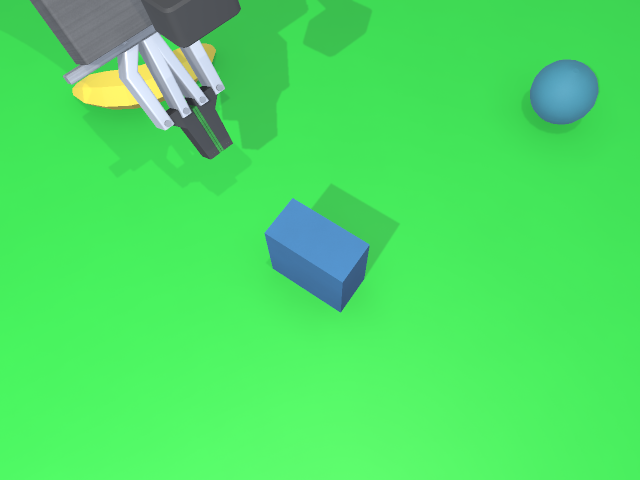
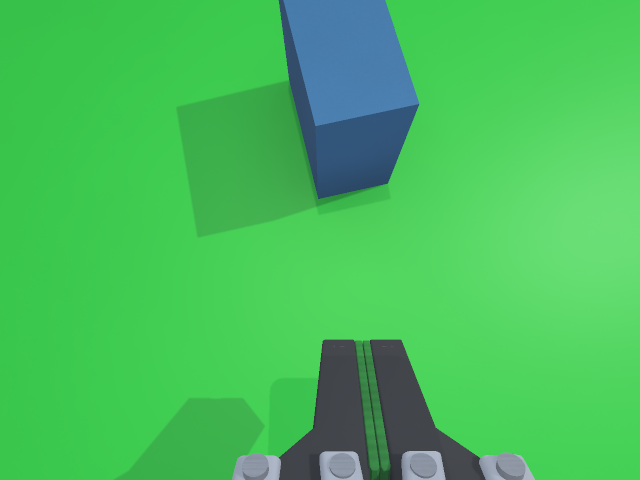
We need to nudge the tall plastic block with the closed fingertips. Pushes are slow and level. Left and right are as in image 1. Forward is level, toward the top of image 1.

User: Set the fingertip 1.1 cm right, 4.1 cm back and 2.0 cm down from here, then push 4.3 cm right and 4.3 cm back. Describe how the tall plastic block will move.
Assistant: It slides, and turns counterclockwise by about 20° (seen from above).
